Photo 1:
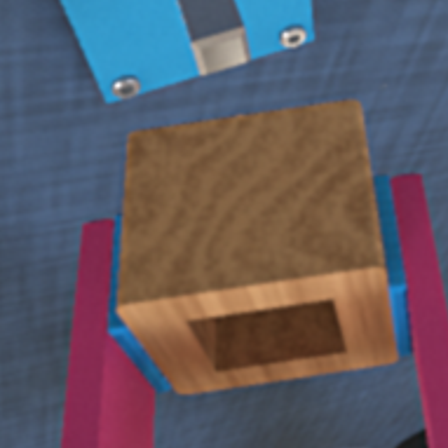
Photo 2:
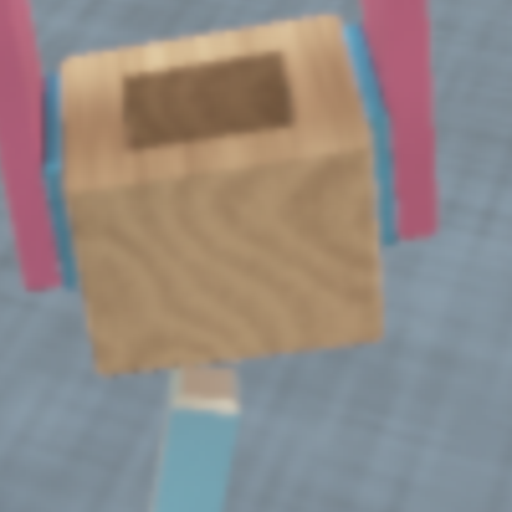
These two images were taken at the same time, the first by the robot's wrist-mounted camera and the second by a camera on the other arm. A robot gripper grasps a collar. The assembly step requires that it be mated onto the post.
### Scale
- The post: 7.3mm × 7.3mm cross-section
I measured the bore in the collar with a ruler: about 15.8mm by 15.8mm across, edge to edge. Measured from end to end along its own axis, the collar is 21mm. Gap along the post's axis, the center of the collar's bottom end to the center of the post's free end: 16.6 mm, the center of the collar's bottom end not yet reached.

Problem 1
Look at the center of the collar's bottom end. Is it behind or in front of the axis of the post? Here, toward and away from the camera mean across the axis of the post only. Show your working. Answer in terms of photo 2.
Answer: Photo 2: leading end at (228, 284), post at (206, 382)
Photo 1: leading end at (262, 174), post at (223, 55)
Let g be the gap along the axis, d the offset away from photo 2's camera, and s the offset to the right in photo 2
s ≈ 0.5 mm
In photo 2 it looks 10.3 mm out along the axis: 0.79 g + 0.61 d = 10.3
In photo 1 it looks 16.0 mm out along the axis: 0.79 g - 0.61 d + 0.11 s = 16.0
Solving: g = 16.6 mm, d = -4.6 mm
Answer: In front

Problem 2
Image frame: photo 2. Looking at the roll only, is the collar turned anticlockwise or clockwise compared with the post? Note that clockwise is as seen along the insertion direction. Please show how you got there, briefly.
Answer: Across its leading end, its midline runs from (93, 302) to (368, 265)
Matched to the post, that would run from (94, 298) to (369, 268)
So it's rolled about 3° anticlockwise
Answer: Anticlockwise

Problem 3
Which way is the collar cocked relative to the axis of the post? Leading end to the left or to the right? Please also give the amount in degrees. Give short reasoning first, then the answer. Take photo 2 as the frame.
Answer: Leading end at (228, 284)
20 mm back along its center line: (207, 111)
If it were straight, that would be at (258, 113)
The difference has a component of 51.0 px to the left
At about 10.63 px/mm, that's 51.0 / 10.63 = 4.8 mm
Its back end leans asin(4.8 / 20) = 14° that way, so its leading end points to the right
Answer: 14° right
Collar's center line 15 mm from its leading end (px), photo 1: (268, 284)
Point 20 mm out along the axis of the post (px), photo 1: (266, 178)
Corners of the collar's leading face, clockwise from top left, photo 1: (124, 130), (360, 96), (376, 210), (181, 239)
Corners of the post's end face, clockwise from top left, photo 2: (181, 364), (232, 369), (233, 400), (181, 396)
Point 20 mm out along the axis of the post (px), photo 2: (233, 231)
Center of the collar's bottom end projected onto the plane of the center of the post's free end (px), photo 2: (206, 409)
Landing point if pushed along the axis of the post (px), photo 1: (228, 76)
